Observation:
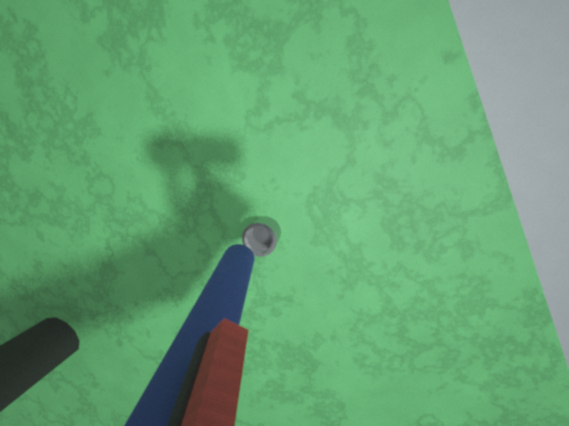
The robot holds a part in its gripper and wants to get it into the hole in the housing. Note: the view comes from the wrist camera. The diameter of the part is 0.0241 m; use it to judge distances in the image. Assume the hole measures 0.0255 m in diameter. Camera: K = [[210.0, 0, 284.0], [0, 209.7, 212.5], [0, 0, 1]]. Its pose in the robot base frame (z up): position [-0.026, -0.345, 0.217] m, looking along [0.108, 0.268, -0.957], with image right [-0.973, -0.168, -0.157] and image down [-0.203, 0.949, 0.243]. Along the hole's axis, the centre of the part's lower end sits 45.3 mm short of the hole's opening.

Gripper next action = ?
Tilt the part's back end 11° left, pivoting on its tip. Shift the part 3.0 mm right and 2.5 mm down in the image. Then slide it straight in.

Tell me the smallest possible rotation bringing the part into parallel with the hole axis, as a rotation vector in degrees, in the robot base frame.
[-2, 11, 0]

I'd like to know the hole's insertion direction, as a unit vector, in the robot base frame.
[0.00, 0.00, -1.00]
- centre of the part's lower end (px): (239,258)
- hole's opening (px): (259,240)
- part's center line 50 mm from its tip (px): (222,300)
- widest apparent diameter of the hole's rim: 26 px
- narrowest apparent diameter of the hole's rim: 23 px
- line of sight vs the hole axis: 27°
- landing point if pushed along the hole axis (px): (255,237)
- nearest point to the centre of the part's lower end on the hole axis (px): (242,261)
